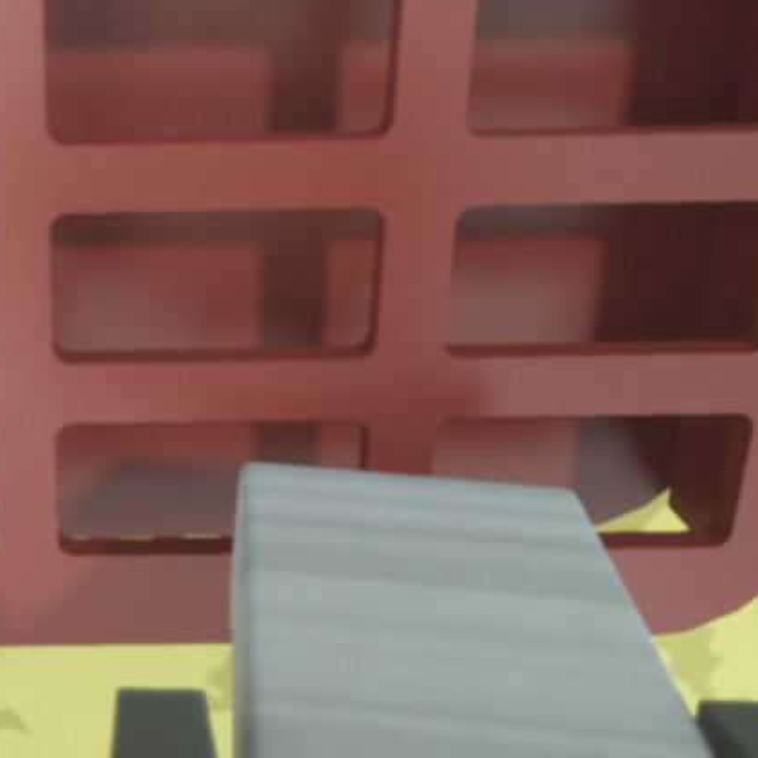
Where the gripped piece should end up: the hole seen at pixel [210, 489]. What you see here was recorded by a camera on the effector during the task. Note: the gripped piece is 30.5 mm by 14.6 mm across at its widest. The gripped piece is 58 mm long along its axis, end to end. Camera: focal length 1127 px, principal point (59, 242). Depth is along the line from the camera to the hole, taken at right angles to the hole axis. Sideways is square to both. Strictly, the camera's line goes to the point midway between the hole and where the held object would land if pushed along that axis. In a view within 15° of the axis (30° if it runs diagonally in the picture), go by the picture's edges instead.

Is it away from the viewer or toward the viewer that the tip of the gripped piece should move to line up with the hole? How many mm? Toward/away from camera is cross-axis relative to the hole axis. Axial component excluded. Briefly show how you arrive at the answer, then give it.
Tip at (396, 537), hole at (210, 489)
Gap along the axis ≈ 7.9 mm
Pushed straight in, it lands at (375, 492)
Its miss has a component of 51.4 px away from the viewer
Scale that way ≈ 8.49 px/mm
Offset = 51.4 / 8.49 = 6.1 mm
Answer: toward, 6.1 mm

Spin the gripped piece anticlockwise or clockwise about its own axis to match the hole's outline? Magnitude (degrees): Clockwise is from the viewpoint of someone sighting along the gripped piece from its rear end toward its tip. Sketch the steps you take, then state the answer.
Across its tip, its midline runs from (244, 523) to (553, 551)
Matched to the hole, that would run from (243, 528) to (554, 546)
So it's rolled about 2° clockwise
Answer: anticlockwise, 2 deg

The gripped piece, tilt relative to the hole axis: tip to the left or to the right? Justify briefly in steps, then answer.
Tip at (396, 537)
20 mm back along its center line: (432, 683)
If it were straight, that would be at (465, 684)
The difference has a component of 31.6 px to the left
At about 12.94 px/mm, that's 31.6 / 12.94 = 2.4 mm
Its rear end leans asin(2.4 / 20) = 7° that way, so its tip points to the right
Answer: right

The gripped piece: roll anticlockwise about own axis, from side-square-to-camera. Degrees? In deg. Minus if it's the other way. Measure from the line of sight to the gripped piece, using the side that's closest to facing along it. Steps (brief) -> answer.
Across its tip, its midline runs from (244, 523) to (553, 551)
Square to the camera, that would run from (248, 562) to (553, 510)
So it's rolled about 18° clockwise
Answer: -18

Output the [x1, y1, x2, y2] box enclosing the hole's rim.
[54, 418, 371, 556]

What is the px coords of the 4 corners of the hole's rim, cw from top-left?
(54, 423), (371, 418), (360, 552), (58, 556)

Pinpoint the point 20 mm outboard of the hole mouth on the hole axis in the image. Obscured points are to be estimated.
(237, 615)

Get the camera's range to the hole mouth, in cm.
11.9 cm

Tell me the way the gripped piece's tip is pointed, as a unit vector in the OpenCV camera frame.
[0.14, -0.33, 0.93]

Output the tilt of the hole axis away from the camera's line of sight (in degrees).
32 deg

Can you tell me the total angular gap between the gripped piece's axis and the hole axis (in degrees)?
7 deg
